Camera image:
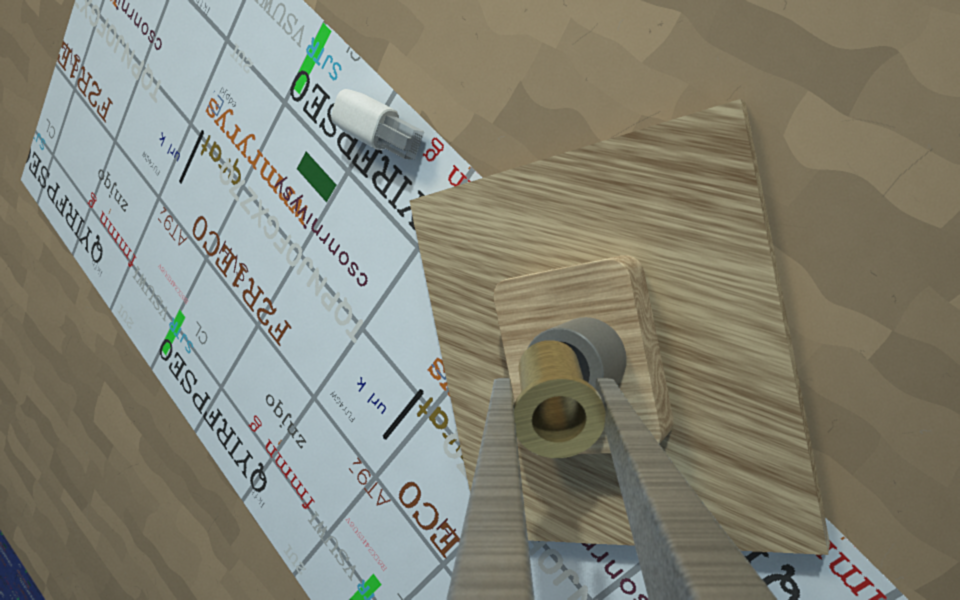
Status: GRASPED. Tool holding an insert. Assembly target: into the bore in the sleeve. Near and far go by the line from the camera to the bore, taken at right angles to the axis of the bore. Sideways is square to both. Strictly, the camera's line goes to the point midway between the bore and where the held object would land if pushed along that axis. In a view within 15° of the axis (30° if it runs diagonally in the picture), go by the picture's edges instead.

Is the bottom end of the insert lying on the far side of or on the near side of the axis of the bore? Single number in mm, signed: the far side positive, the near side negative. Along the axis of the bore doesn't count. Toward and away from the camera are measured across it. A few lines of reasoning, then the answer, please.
Leading end at [548, 367], bore at [561, 370]
Gap along the axis ≈ 12.5 mm
Pushed straight in, it lands at [567, 357]
Its miss has a component of 11.0 px to the near side
Scale that way ≈ 3.1 px/mm
Offset = 11.0 / 3.1 = 3.5 mm
Answer: -3.5

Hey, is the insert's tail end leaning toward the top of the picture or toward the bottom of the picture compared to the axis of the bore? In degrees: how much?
28° down

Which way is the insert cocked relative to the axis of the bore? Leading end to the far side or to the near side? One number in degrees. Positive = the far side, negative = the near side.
19

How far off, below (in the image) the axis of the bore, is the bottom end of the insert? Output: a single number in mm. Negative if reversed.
-2.6

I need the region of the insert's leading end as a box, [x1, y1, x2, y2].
[518, 340, 578, 392]

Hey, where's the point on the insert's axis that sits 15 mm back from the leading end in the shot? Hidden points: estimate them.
[554, 396]

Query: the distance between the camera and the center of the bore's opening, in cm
18.9 cm

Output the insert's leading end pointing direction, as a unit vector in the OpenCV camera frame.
[0.00, -0.39, 0.92]
